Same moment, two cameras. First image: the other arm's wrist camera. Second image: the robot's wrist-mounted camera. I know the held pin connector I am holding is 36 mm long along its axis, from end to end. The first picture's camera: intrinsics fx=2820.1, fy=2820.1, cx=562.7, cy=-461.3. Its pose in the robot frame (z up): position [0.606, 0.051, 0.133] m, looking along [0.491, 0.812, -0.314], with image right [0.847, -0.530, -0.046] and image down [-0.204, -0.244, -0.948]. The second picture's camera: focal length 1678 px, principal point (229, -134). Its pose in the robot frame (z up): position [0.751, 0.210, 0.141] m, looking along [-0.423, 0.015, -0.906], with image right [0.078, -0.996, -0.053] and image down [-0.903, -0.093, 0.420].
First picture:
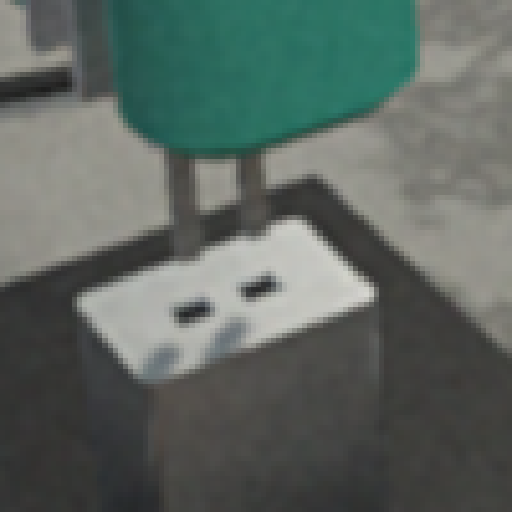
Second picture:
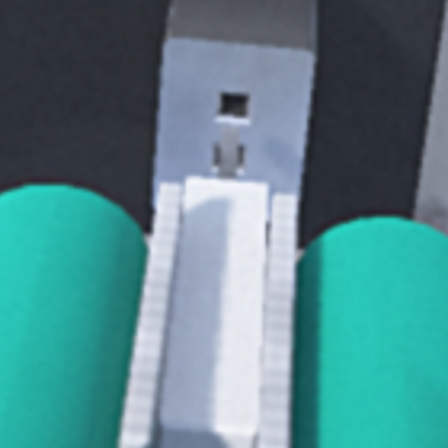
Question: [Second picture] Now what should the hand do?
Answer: It's lined up and straight, so push it straight in.
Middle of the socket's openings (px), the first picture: (225, 297)
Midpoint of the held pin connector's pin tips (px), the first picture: (222, 244)
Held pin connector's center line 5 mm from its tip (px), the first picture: (216, 181)
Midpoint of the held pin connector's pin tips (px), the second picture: (227, 159)
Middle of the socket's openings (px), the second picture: (231, 133)
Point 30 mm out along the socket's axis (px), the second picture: (209, 381)
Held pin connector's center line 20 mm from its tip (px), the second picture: (215, 321)
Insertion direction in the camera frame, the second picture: [0.05, -0.42, 0.91]
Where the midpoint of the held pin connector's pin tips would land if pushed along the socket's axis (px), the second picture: (230, 130)
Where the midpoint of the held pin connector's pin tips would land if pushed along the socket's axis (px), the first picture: (227, 295)
